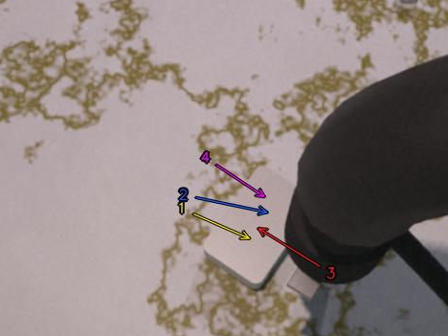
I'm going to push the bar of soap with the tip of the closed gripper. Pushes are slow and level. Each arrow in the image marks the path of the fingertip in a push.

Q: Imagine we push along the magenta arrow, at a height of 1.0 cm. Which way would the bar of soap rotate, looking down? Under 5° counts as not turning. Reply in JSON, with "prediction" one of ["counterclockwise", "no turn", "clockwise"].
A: {"prediction": "clockwise"}
